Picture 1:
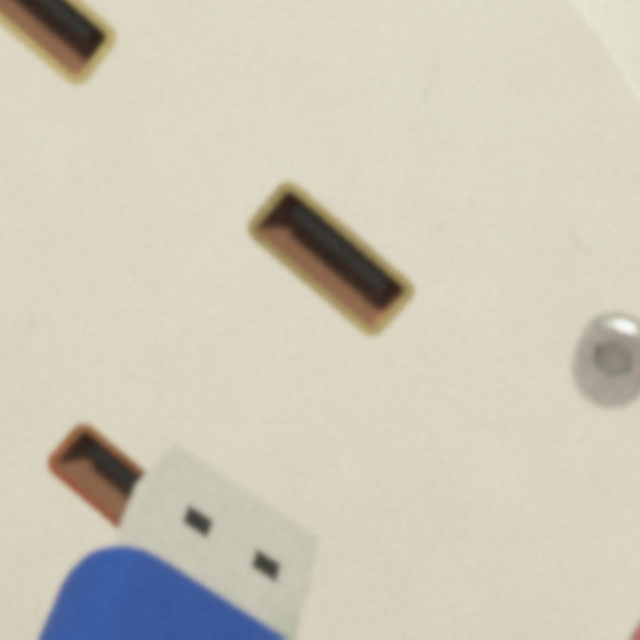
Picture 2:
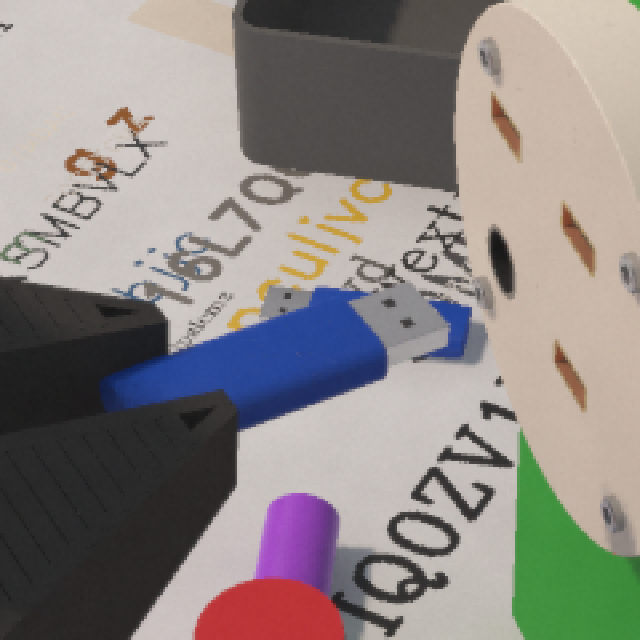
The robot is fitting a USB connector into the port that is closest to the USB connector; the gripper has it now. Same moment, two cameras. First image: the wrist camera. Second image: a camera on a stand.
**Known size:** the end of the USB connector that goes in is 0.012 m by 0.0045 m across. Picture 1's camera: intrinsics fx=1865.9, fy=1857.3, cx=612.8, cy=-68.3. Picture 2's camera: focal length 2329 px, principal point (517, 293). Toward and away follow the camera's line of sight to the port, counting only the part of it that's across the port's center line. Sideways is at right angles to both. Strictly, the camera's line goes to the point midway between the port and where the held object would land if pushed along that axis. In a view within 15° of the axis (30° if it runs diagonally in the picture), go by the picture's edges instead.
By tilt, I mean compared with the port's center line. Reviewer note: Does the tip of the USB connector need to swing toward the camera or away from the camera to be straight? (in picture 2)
The tip needs to swing 11° toward the camera.

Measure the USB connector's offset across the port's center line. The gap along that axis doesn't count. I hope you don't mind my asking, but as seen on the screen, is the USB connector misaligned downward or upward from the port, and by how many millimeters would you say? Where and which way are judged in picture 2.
Downward, 5.7 mm

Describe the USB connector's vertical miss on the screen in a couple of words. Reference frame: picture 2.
Too far down
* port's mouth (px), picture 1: (330, 259)
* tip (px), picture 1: (229, 511)
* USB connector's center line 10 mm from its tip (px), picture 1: (197, 611)
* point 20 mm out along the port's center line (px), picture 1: (233, 378)
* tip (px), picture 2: (428, 313)
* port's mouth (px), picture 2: (578, 238)
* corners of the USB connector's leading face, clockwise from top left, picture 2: (409, 279), (450, 324), (448, 346), (407, 301)
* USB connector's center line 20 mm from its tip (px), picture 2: (316, 352)
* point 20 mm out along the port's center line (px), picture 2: (461, 267)
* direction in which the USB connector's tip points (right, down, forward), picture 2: [0.83, -0.30, 0.47]
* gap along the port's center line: 27.5 mm
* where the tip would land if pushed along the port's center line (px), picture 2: (590, 272)
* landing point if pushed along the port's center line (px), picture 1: (362, 325)

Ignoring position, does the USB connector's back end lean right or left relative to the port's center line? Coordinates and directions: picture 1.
right

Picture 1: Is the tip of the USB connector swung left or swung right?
It's swung left.

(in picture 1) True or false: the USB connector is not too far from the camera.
False

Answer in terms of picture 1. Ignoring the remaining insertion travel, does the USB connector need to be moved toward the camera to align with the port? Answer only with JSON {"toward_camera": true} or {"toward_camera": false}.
{"toward_camera": true}
